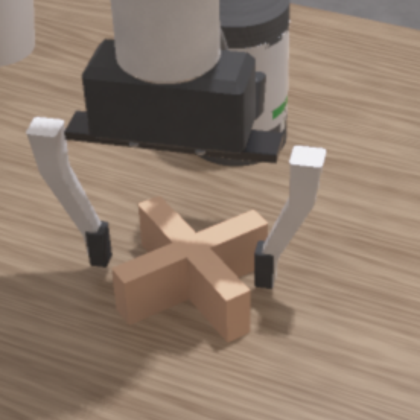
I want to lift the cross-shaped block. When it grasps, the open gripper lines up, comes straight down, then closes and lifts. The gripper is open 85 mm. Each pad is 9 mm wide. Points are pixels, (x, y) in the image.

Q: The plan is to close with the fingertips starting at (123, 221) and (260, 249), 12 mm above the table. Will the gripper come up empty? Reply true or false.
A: true
